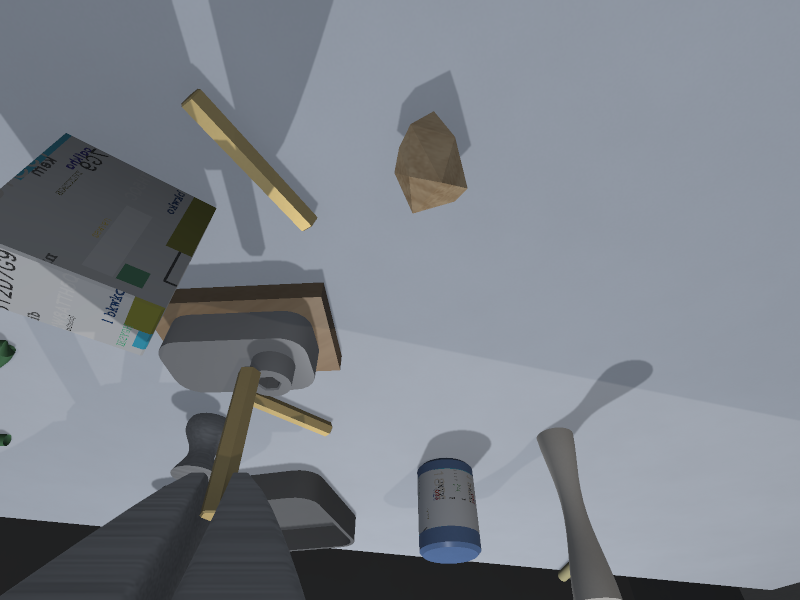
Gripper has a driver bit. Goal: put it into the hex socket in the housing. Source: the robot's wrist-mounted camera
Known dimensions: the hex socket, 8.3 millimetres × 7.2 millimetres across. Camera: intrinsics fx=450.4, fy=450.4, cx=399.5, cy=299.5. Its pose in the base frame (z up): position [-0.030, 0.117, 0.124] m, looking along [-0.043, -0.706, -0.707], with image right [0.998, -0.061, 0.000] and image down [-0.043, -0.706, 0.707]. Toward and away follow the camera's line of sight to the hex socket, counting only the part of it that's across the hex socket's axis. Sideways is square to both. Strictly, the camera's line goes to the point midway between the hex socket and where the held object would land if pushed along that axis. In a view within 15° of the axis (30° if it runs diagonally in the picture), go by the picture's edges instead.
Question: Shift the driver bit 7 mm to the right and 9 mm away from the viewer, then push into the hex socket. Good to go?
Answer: No. Turn the driver bit 3.5 degrees anticlockwise, as seen from its rear end. Then make that move, and slide it straight in.
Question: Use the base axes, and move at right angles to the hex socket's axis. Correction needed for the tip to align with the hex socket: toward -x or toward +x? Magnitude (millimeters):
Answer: 3 mm +x
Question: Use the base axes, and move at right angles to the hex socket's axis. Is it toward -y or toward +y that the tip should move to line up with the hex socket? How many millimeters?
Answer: 11 mm -y
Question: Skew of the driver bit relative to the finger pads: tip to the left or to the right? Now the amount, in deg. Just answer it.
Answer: 1.7 degrees left
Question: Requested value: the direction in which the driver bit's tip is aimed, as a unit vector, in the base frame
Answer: [-0.03, 0.00, -1.00]
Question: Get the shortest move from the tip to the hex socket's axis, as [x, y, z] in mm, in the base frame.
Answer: [3.1, -11.1, 0.0]
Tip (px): (249, 371)
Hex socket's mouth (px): (268, 383)
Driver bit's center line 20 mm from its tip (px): (236, 424)
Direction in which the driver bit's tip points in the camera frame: [-0.03, -0.71, 0.71]
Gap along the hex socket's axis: 3 mm
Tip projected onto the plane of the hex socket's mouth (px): (251, 365)
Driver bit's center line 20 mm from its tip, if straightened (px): (234, 424)
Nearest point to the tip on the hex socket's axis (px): (267, 389)
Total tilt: 1.7 degrees
